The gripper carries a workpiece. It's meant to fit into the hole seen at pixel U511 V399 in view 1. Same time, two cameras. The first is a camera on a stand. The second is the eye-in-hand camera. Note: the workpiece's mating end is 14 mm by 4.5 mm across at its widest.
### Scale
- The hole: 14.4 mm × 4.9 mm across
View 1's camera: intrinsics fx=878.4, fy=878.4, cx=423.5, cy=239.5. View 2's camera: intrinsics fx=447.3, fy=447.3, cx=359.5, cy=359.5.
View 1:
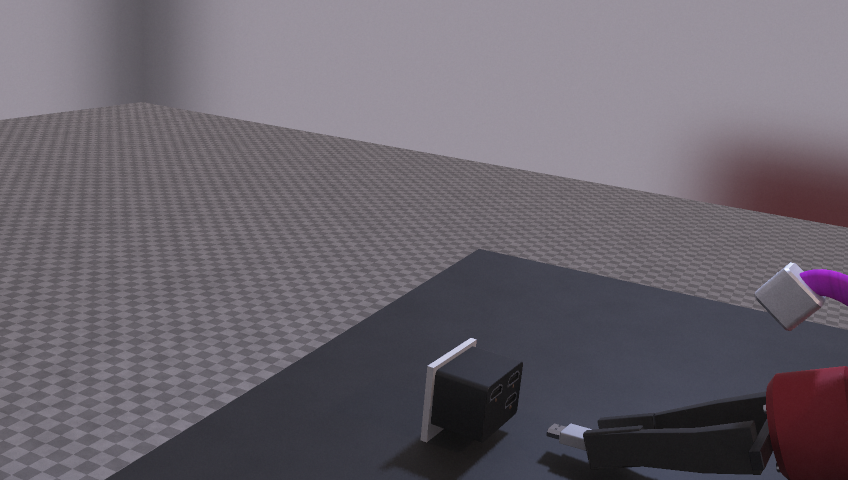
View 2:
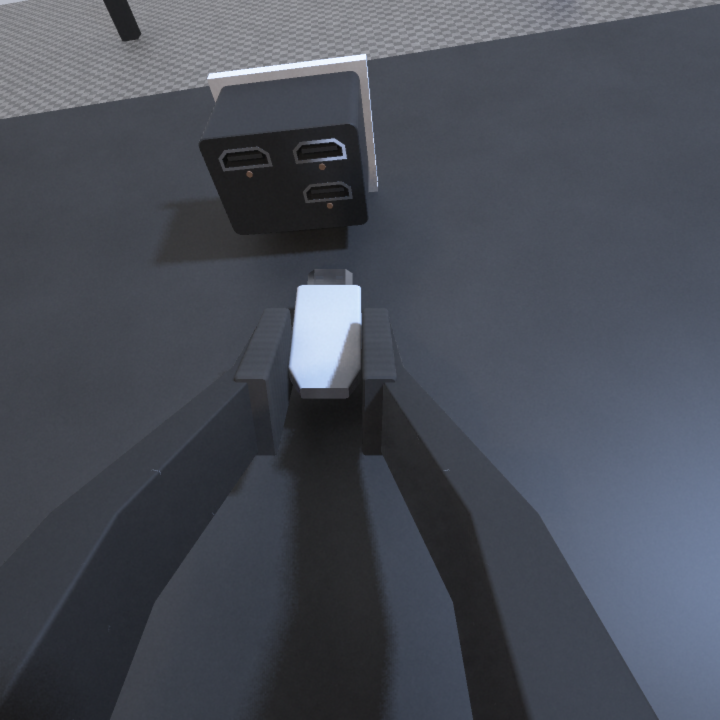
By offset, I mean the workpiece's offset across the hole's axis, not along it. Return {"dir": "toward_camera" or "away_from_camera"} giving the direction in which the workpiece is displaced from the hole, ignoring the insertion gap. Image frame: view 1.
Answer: {"dir": "away_from_camera"}

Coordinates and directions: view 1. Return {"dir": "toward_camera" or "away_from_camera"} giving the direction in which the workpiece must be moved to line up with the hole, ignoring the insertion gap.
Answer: {"dir": "toward_camera"}

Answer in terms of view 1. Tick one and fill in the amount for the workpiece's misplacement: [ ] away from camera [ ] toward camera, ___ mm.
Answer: Away from camera, 6 mm

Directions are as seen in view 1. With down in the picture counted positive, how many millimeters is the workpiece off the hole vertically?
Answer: 9 mm

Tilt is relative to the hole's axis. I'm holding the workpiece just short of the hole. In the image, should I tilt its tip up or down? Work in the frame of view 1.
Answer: Up
